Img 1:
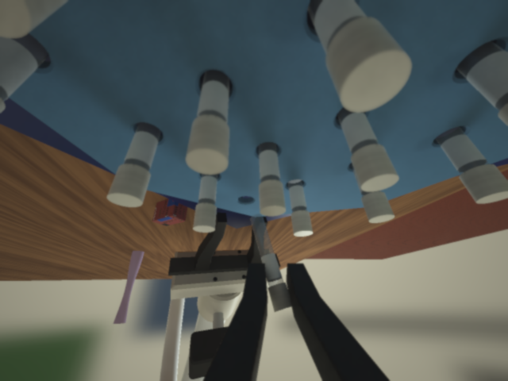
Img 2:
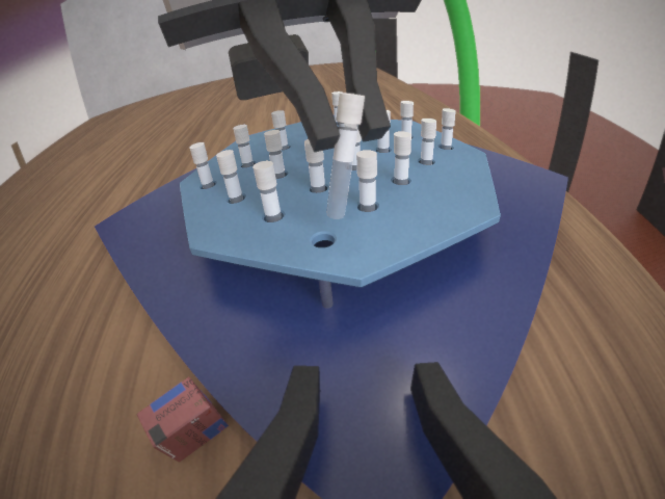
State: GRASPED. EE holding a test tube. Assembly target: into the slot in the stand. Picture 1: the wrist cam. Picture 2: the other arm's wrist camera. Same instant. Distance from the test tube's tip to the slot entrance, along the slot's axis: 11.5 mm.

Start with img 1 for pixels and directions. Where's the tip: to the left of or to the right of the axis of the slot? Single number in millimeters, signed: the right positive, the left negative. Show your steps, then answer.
Tip at [256, 216], slot at [245, 200]
Gap along the axis ≈ 11.5 mm
Pushed straight in, it lands at [255, 200]
Its miss has a component of 9.6 px to the right
Scale that way ≈ 1.51 px/mm
Offset = 9.6 / 1.51 = 6.4 mm
=> 6.4
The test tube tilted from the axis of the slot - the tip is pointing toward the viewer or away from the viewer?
away
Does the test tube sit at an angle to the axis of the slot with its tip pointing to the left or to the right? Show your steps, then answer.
Tip at [256, 216]
50 mm back along its center line: [282, 305]
If it were straight, that would be at [259, 309]
The difference has a component of 22.7 px to the right
At about 2.01 px/mm, that's 22.7 / 2.01 = 11.3 mm
Its rear end leans asin(11.3 / 50) = 13° that way, so its tip points to the left
=> left
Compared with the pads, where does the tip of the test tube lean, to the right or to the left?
left
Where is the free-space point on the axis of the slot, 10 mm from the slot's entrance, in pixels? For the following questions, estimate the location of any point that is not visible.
[245, 214]
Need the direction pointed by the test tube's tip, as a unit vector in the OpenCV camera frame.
[-0.26, -0.80, 0.55]
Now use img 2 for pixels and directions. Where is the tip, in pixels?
[335, 215]
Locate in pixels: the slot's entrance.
[323, 239]
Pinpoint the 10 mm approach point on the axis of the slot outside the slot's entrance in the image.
[321, 221]
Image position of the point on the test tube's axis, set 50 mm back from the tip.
[351, 98]
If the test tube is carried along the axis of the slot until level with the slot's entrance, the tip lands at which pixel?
[337, 236]
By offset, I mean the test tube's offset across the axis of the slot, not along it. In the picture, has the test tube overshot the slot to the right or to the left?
It has overshot to the right.
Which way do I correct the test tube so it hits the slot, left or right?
left
